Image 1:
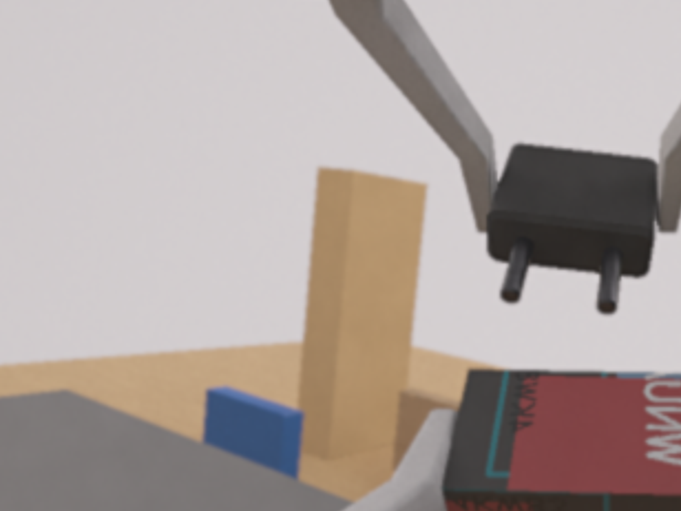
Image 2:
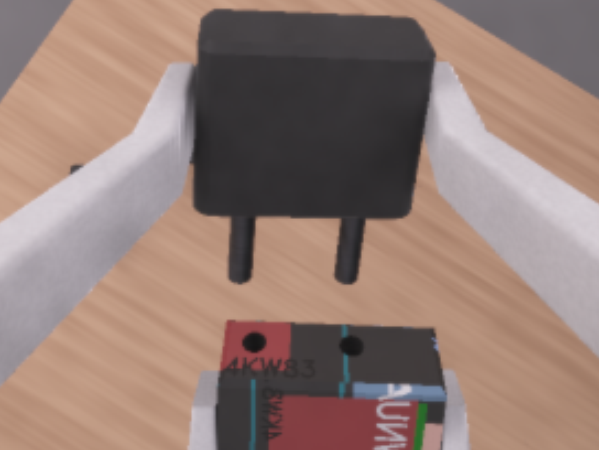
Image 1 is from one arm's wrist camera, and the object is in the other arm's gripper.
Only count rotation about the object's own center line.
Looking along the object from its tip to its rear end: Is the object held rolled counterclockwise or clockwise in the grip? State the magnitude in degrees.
4° clockwise
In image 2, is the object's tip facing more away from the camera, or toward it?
away
